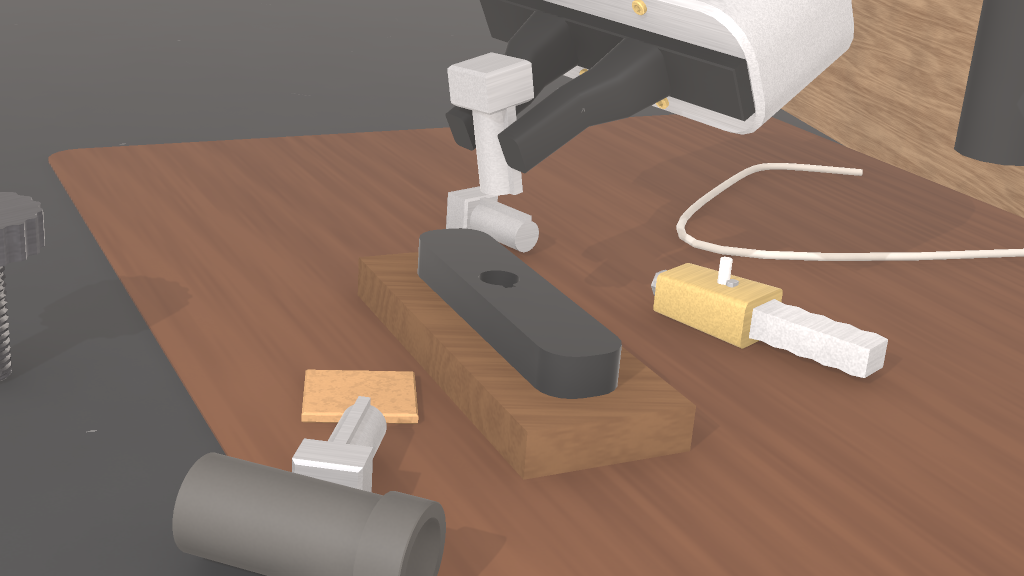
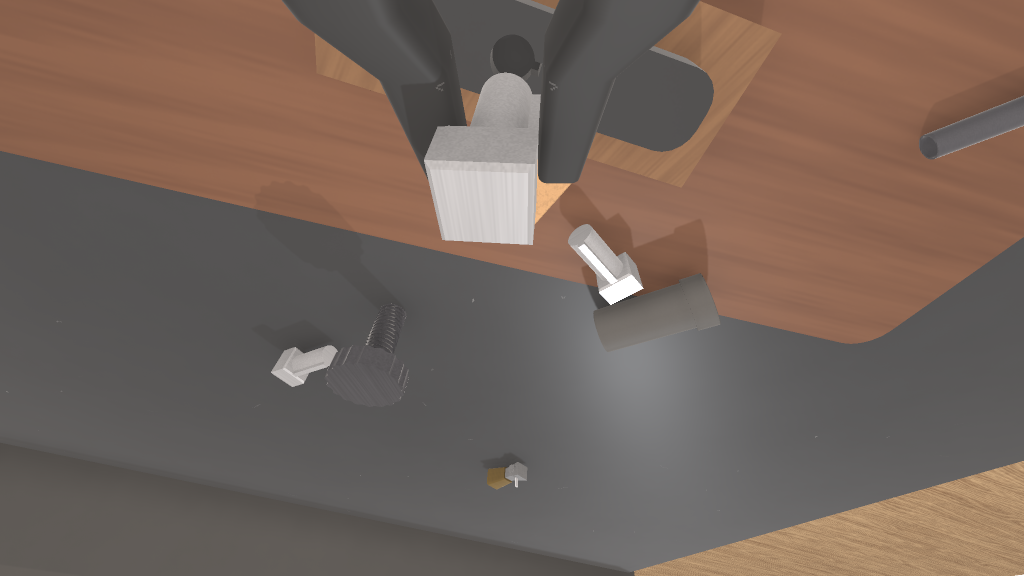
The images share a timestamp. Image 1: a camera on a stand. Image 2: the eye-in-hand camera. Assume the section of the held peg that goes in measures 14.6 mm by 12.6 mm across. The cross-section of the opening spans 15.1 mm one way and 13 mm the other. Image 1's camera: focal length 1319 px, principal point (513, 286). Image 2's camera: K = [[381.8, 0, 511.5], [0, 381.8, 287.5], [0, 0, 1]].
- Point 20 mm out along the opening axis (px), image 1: (503, 217)

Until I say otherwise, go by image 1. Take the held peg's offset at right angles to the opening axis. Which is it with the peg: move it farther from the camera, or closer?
Move it farther from the camera, 1.6 mm.
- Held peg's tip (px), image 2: (506, 100)
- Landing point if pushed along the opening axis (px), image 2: (512, 69)

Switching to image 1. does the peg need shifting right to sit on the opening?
yes

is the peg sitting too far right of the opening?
no
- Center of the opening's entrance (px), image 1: (499, 277)

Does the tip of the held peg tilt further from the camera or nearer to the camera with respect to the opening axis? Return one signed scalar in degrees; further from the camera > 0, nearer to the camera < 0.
+4
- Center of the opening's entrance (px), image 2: (512, 61)
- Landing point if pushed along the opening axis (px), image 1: (494, 279)
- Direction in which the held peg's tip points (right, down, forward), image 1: [0.08, 0.90, 0.43]
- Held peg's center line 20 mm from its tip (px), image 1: (494, 125)
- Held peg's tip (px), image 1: (500, 187)

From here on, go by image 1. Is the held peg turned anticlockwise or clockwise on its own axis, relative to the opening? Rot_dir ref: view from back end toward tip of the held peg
Anticlockwise

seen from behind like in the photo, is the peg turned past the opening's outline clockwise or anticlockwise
anticlockwise
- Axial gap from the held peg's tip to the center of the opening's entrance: 30.1 mm
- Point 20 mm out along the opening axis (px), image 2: (508, 79)
